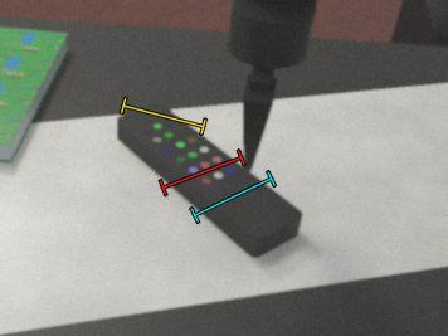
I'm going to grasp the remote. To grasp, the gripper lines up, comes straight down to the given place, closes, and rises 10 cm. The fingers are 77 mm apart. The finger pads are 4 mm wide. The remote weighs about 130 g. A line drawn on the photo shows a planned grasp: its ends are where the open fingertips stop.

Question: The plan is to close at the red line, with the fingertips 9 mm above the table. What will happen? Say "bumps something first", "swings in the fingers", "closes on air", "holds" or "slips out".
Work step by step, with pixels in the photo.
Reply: Open fingertips: [163, 187] and [241, 157]
Way in: clear.
The fingers overlap it by 10 mm from their tips.
Width at the pads: 47 mm
Once gripped, the pads press on it head-on.
Weight: about 130 g
Center of mass: [201, 171], 2 mm horizontally from the middle of where it's gripped
The pads can hold that.
Answer: holds
